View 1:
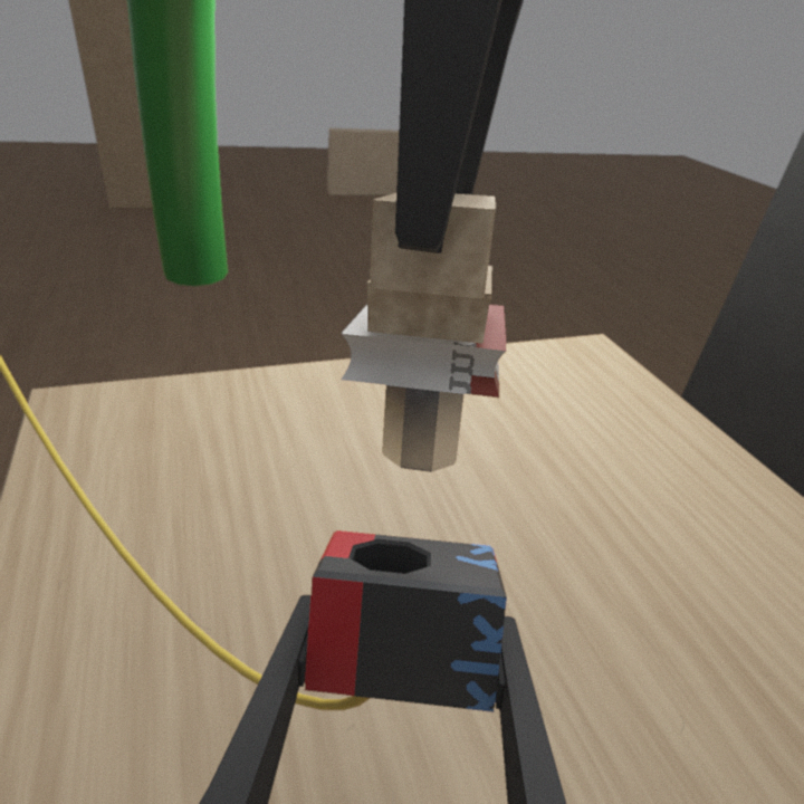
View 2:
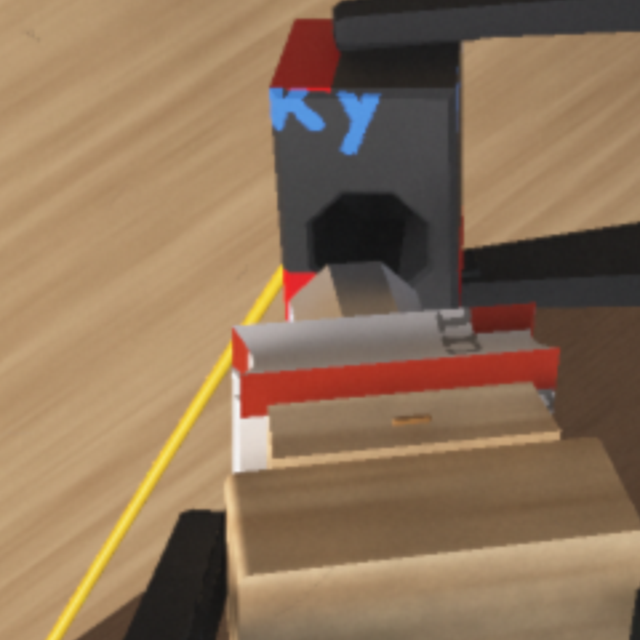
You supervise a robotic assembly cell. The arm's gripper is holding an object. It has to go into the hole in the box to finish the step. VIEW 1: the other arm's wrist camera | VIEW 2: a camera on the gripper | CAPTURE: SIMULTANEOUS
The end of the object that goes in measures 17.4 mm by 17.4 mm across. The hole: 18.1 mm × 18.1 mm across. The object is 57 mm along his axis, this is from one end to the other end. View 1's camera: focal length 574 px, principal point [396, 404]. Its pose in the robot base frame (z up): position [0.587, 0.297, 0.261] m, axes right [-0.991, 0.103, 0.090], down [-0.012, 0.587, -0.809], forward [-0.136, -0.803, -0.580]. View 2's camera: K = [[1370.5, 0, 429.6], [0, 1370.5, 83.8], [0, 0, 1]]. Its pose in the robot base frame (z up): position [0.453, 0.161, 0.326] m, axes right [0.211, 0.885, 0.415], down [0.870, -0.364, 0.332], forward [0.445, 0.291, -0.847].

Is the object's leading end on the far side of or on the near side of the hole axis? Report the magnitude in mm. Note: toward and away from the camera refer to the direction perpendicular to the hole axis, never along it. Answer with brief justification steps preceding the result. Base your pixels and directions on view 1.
View 1: leading end at [420, 453], hole at [390, 555]
View 2: leading end at [351, 314], hole at [370, 246]
Let g be the gap along the axis, d the offset away from view 1's camera, and s the offset to the right in view 1
s ≈ 5.0 mm
In view 1 it looks 23.9 mm out along the axis: 0.92 g + 0.38 d - 0.01 s = 23.9
In view 2 it looks -0.9 mm across the axis (right is positive): -0.98 d - 0.2 s = -0.9
Solving: g = 26.1 mm, d = -0.1 mm
So: near side, 0.1 mm

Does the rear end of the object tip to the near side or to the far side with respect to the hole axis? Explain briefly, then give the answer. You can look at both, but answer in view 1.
If it were straight, the object would be seen about 78° from end-on
It's seen about 62° from end-on
Its rear end leans 78 - 62 = 16° to the near side, so its leading end points to the far side
So: near side

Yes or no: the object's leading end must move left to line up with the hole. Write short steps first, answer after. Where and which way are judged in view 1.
Leading end at [420, 453], hole at [390, 555]
Gap along the axis ≈ 26.0 mm
Pushed straight in, it lands at [410, 557]
Its miss has a component of 20.4 px right
Scale that way ≈ 4.09 px/mm
Offset = 20.4 / 4.09 = 5.0 mm
So: yes
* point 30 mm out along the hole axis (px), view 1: [400, 434]
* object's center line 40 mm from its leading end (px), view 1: [435, 285]
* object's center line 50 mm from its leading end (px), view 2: [429, 578]
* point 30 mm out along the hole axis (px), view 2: [350, 362]
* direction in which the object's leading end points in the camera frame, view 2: [-0.21, -0.41, 0.89]
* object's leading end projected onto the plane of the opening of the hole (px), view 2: [368, 218]
